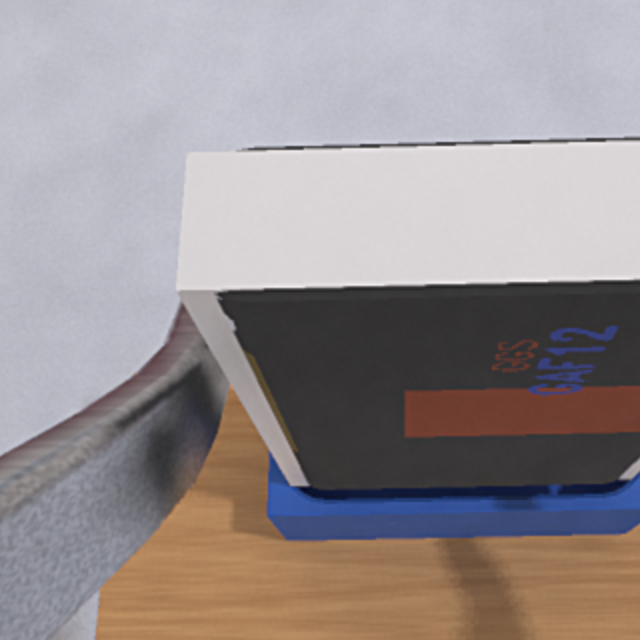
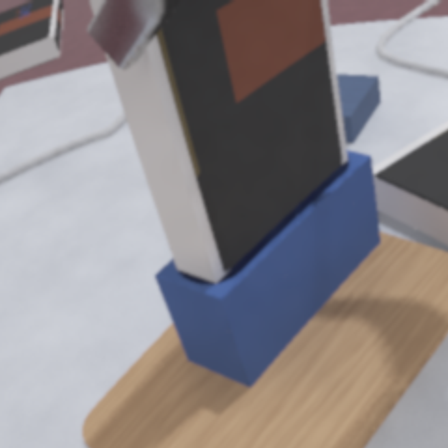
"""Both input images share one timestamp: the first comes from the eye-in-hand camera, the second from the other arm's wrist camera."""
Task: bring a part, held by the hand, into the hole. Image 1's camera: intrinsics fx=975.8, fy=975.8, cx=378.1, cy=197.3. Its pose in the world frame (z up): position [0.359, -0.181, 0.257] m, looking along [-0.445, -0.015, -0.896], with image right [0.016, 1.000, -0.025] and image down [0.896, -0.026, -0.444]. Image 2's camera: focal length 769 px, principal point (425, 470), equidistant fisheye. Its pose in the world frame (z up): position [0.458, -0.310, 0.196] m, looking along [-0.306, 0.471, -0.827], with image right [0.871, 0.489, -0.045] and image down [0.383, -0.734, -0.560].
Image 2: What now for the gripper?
It's lined up and straight, so slide it straight in.

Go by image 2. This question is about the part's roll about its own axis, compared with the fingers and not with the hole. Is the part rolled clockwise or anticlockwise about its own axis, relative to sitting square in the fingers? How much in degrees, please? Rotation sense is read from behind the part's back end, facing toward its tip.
0°

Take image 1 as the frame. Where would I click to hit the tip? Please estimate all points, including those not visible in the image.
(461, 442)

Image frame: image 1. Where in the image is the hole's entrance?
(460, 442)

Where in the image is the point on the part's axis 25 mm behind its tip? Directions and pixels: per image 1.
(468, 412)

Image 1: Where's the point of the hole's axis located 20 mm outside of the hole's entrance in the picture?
(466, 418)

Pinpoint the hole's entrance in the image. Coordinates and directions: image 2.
(267, 208)

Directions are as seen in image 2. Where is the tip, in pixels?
(267, 208)

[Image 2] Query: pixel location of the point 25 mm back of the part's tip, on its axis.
(252, 141)

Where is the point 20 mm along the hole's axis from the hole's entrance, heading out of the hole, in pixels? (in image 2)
(255, 155)

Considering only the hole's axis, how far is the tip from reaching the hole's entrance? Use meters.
0.0002 m

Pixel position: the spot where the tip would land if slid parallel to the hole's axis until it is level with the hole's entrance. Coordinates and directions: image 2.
(267, 208)

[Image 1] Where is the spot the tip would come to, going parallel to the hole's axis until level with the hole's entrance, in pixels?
(460, 442)
